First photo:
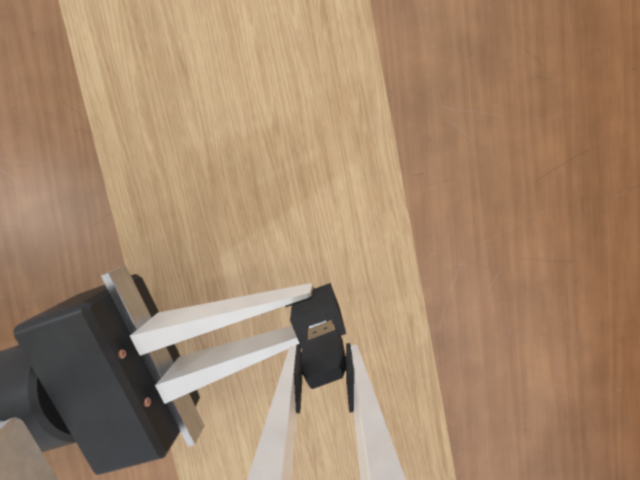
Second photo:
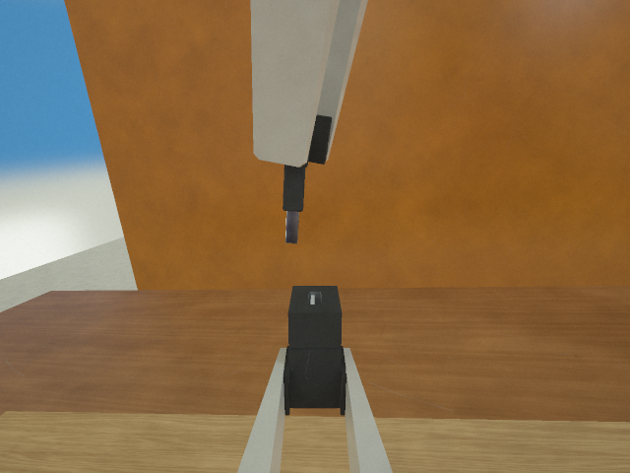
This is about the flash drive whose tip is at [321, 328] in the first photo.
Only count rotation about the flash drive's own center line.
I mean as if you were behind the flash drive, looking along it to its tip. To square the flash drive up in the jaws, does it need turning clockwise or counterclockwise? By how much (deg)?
Clockwise, 21 degrees

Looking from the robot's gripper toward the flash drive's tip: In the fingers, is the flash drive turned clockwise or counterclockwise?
Counterclockwise

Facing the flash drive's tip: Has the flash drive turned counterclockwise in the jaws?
No

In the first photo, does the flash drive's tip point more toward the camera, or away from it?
Away

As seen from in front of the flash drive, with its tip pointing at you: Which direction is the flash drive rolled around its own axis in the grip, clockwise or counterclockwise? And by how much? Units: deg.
Clockwise, 21 degrees
